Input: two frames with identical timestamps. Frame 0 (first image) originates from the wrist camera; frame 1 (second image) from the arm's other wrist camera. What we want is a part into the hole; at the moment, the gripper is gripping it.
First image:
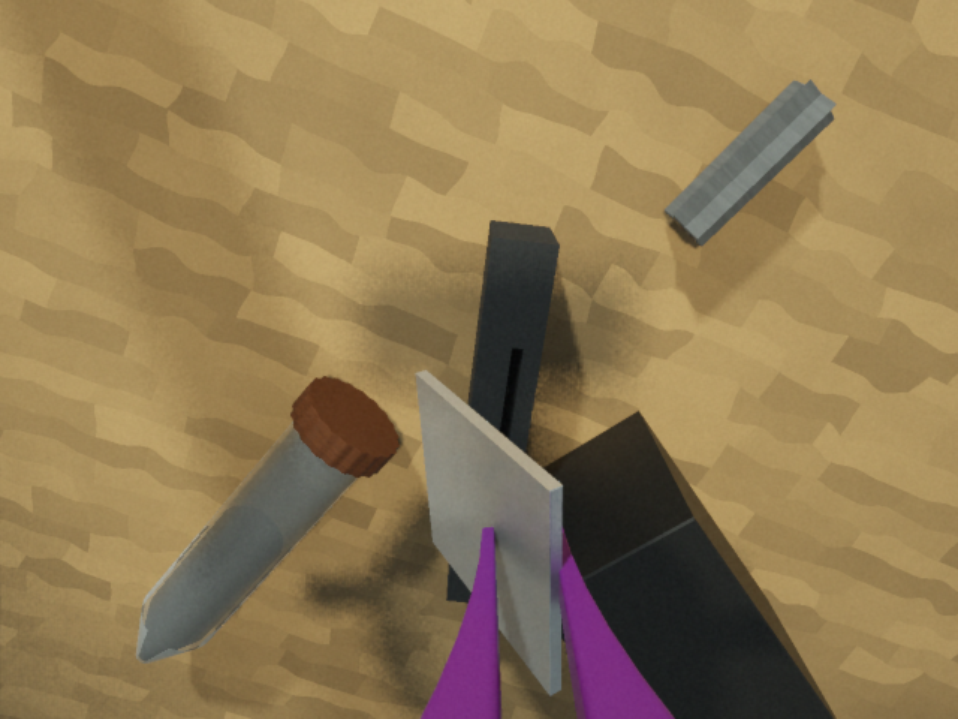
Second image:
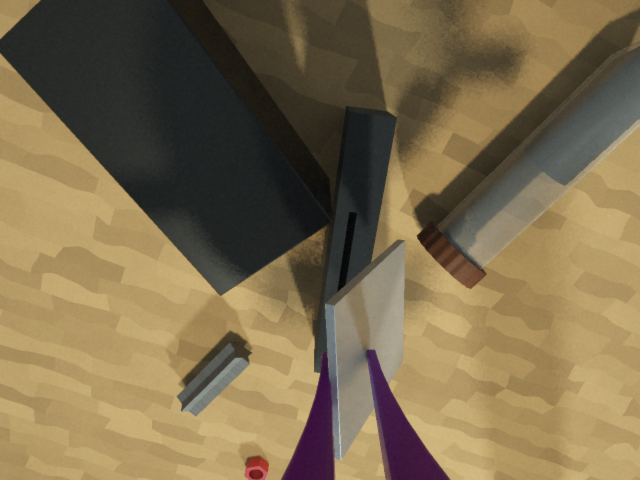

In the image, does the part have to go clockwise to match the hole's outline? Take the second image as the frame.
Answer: Yes.

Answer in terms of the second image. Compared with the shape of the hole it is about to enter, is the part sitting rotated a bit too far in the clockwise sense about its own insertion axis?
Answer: No
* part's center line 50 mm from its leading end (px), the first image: (536, 578)
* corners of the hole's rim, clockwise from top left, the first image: (511, 347), (523, 349), (499, 505), (488, 504)
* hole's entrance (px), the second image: (344, 269)
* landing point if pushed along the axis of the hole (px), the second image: (391, 276)
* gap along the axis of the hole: 23 mm
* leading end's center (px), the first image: (429, 460)
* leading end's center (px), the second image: (400, 302)
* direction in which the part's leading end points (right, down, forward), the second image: [0.48, -0.31, 0.82]
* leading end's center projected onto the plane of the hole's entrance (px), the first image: (434, 420)
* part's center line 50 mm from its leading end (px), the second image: (344, 374)
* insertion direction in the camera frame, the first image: [-0.01, -0.38, 0.92]
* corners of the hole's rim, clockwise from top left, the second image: (349, 211), (357, 212), (339, 321), (332, 320)
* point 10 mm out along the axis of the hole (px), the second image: (345, 279)

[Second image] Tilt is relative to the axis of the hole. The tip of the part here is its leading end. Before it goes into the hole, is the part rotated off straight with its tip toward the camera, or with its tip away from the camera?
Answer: It's rotated with its tip away from the camera.
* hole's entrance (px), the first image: (505, 431)

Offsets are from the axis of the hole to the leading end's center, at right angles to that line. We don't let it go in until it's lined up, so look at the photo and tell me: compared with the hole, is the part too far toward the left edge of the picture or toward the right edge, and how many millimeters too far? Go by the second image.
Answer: Toward the right edge, 19 mm

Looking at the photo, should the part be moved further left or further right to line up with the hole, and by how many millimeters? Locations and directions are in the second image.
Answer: Further left, 19 mm
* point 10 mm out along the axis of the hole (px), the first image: (506, 447)

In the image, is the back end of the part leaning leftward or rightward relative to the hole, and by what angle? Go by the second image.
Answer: Leftward, 28°

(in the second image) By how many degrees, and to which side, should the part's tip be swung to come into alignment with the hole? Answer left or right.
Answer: 28 degrees, left

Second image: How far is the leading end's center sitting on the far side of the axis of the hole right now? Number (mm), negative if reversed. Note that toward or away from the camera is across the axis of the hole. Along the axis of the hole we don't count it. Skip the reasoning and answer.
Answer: 9

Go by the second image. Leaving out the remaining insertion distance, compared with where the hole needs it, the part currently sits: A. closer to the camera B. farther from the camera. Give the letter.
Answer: B
